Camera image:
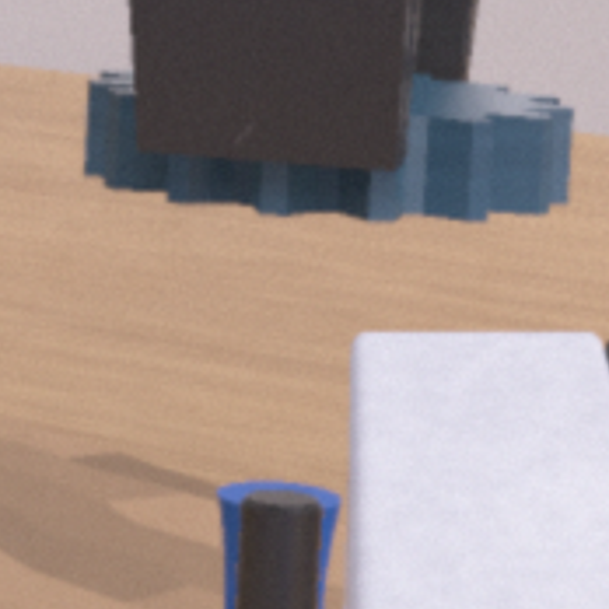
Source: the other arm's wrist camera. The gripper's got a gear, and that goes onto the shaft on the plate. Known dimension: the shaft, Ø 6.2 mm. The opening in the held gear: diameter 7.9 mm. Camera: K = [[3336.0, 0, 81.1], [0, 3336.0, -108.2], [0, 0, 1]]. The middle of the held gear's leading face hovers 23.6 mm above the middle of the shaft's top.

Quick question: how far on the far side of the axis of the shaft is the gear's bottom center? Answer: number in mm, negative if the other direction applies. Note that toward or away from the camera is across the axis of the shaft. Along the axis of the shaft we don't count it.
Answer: 0.3
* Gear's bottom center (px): (324, 185)
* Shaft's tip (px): (282, 497)
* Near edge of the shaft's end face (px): (281, 505)
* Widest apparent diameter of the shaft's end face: 69 px
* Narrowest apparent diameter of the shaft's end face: 16 px
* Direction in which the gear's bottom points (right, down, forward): [-0.05, 1.00, 0.05]
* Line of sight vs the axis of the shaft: 77.2°
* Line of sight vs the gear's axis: 82.5°
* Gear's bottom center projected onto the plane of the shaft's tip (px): (307, 498)
